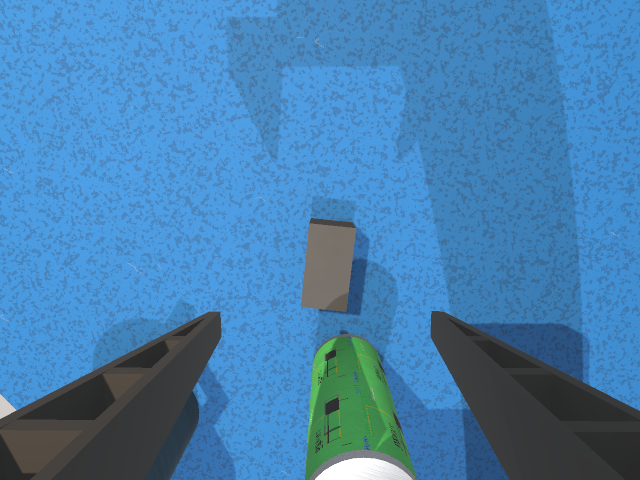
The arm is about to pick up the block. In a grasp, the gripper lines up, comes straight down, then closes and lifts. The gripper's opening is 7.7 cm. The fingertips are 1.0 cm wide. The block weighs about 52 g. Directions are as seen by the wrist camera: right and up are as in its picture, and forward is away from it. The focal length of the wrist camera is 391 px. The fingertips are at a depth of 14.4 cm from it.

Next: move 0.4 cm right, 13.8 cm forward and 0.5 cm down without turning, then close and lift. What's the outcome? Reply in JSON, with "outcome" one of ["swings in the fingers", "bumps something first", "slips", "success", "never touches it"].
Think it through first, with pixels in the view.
Open fingertips: (275, 289) and (382, 289)
Their height above the table: 1.2 cm
Way in: clear.
The fingers overlap it by 2.1 cm from their tips.
Width at the pads: 3.0 cm
Once gripped, the pads press on it head-on.
Weight: about 52 g
Center of mass: (327, 262), 2.1 cm horizontally from the middle of where it's gripped
The pads can hold that.
Answer: {"outcome": "success"}
